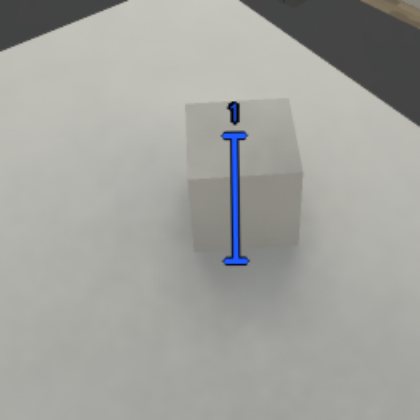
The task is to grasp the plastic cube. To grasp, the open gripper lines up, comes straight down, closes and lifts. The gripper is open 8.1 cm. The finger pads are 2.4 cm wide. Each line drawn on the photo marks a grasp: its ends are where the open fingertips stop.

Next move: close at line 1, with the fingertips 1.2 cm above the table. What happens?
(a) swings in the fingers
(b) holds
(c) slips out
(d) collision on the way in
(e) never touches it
b
